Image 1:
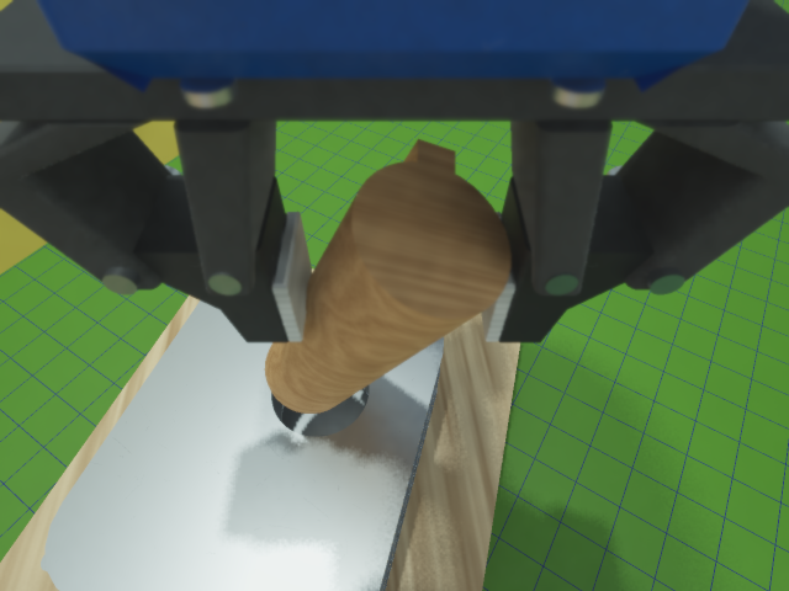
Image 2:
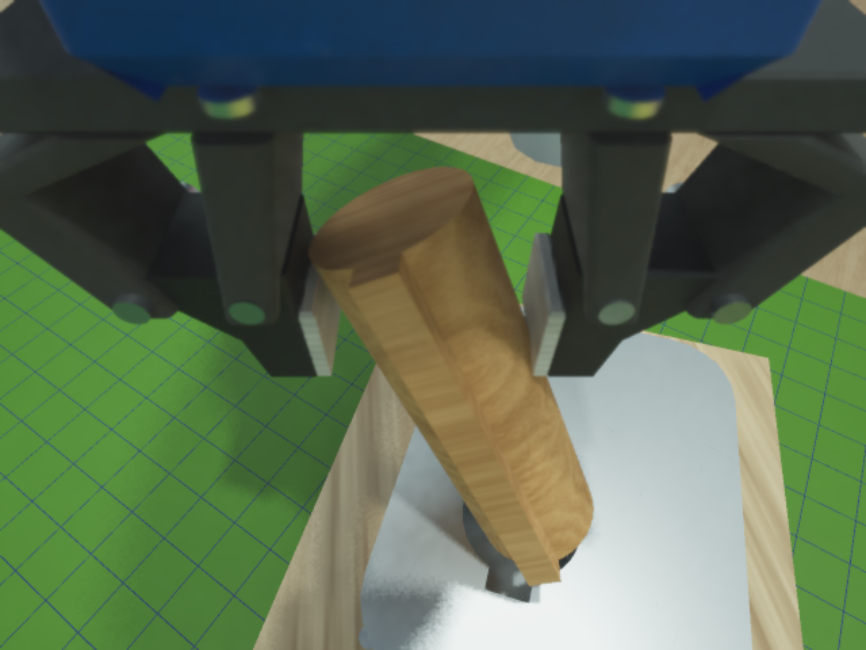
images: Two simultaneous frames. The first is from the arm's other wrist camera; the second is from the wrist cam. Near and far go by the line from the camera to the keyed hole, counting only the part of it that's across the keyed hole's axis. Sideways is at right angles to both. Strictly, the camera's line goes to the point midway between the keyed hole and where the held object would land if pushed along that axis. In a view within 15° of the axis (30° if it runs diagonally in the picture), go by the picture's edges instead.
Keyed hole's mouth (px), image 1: [320, 389]
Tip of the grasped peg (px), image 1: [310, 368]
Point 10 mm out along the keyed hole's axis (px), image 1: [316, 373]
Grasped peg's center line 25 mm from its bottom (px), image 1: [333, 343]
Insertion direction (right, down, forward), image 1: [0.00, 0.61, 0.79]
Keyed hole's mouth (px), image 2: [521, 515]
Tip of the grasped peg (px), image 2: [536, 509]
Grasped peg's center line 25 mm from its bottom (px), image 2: [504, 445]
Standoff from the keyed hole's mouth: 10.0 mm
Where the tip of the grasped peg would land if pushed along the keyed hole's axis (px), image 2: [530, 522]
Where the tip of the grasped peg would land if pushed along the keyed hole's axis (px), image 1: [315, 384]
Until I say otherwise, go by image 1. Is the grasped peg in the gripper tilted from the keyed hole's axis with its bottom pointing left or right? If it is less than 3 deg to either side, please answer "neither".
Left
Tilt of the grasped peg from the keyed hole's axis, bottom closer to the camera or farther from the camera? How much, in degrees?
21 deg farther
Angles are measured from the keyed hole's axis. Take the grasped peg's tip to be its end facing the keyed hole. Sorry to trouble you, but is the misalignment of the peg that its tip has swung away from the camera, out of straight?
Yes
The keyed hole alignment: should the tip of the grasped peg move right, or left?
Right
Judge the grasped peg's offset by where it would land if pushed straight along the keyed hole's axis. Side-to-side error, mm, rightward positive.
-1.2 mm
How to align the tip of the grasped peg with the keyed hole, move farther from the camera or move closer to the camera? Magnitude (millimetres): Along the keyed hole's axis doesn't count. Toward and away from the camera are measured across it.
2.3 mm closer
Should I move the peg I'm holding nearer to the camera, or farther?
I should move it nearer.
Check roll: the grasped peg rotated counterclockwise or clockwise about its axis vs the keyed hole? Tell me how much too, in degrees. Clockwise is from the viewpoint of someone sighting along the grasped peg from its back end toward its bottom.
16 deg counterclockwise
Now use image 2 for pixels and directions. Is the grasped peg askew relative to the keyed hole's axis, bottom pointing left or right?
Right
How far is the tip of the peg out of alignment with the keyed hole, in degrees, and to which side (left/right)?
26 degrees, right
